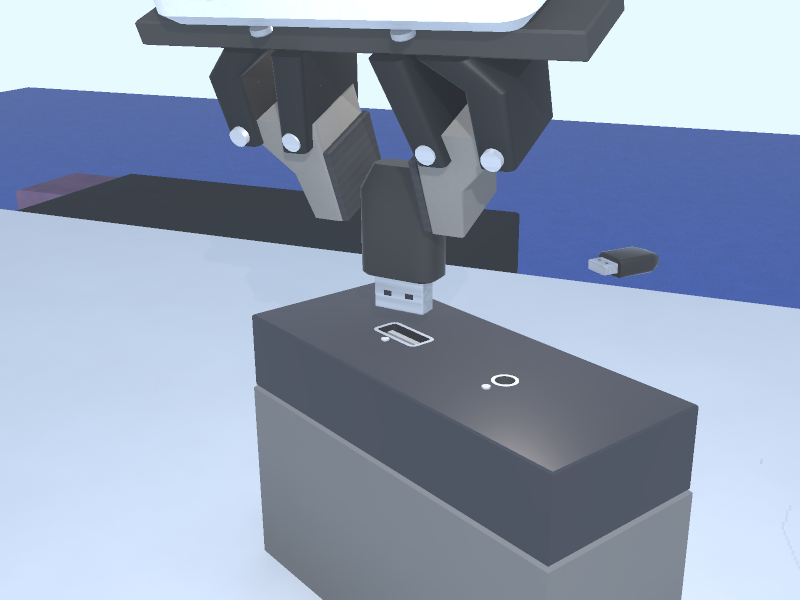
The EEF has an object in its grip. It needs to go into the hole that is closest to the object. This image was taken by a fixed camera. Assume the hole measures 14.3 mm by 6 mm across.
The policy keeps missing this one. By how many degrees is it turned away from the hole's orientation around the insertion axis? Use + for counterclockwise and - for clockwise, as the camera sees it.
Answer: 21°
